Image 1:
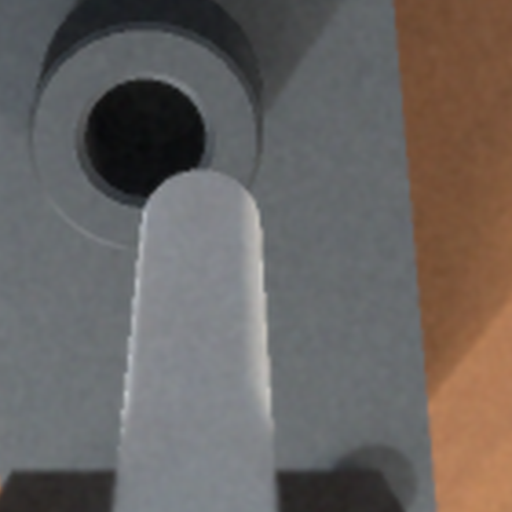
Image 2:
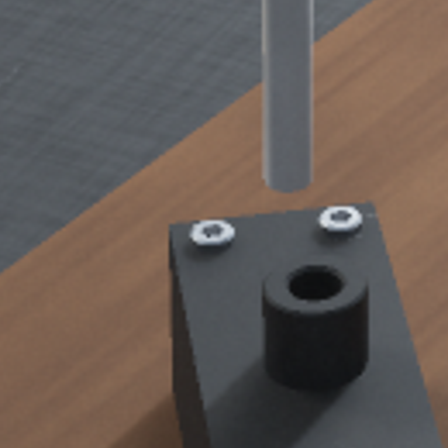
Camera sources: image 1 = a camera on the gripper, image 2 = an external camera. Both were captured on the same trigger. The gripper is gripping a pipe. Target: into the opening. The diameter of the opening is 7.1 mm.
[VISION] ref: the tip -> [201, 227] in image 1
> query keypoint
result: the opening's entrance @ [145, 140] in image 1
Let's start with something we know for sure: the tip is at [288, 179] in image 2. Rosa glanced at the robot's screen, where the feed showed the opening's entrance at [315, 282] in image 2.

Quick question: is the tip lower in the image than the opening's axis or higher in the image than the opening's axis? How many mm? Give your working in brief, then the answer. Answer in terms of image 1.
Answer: Tip at [201, 227], opening at [145, 140]
Gap along the axis ≈ 16.0 mm
Pushed straight in, it lands at [202, 146]
Its miss has a component of 6.3 px toward the bottom of the picture
Scale that way ≈ 16.75 px/mm
Offset = 6.3 / 16.75 = 0.4 mm
Answer: Lower, 0.4 mm
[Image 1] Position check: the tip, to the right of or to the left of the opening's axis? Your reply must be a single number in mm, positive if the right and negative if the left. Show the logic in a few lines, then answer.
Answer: Tip at [201, 227], opening at [145, 140]
Gap along the axis ≈ 16.0 mm
Pushed straight in, it lands at [202, 146]
Its miss has a component of 57.5 px to the right
Scale that way ≈ 17.24 px/mm
Offset = 57.5 / 17.24 = 3.3 mm
Answer: 3.3
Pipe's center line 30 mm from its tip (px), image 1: [196, 442]
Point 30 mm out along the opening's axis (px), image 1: [127, 306]
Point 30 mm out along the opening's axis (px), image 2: [313, 87]
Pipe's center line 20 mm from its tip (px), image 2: [287, 46]
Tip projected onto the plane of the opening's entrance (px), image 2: [289, 282]
